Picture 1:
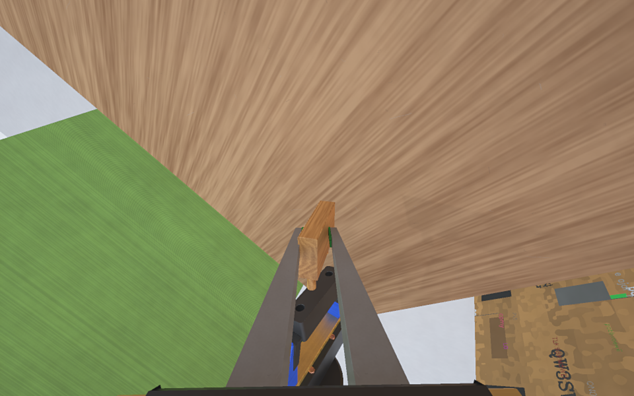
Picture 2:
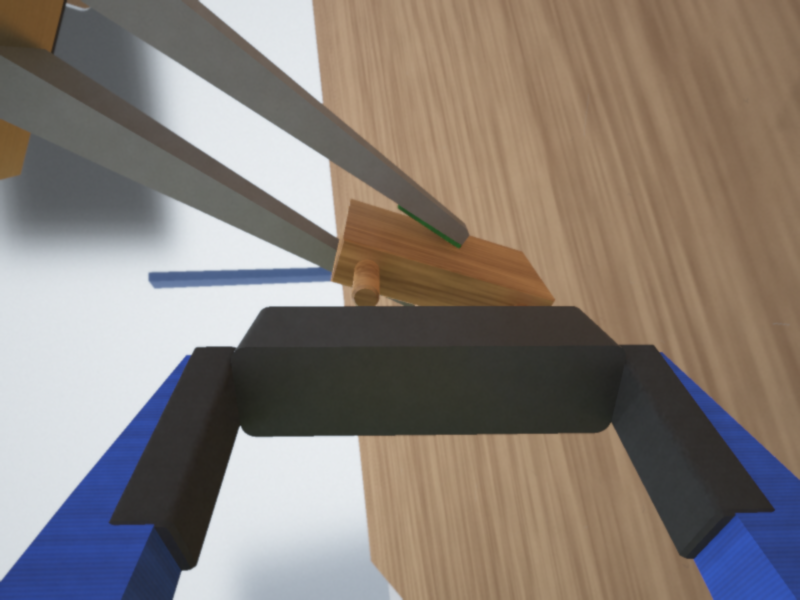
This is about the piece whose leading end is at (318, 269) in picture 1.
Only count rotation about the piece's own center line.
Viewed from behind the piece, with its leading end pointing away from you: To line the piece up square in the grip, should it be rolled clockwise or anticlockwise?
Anticlockwise
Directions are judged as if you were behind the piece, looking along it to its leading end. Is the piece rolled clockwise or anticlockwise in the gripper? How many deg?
15° clockwise
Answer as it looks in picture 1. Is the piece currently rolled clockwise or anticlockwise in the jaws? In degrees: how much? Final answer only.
15° clockwise
